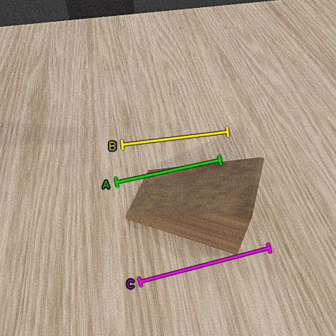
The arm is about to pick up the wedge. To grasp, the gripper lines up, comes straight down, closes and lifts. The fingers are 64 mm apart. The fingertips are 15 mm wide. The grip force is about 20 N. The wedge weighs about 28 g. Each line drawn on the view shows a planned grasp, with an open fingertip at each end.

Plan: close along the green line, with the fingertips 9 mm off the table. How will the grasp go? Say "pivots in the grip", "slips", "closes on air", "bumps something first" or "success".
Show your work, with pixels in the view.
Open fingertips: (116, 182) and (219, 160)
Way in: clear.
The fingers overlap it by 10 mm from their tips.
They meet a corner or a slope.
That's too steep for friction to hold.
Answer: slips
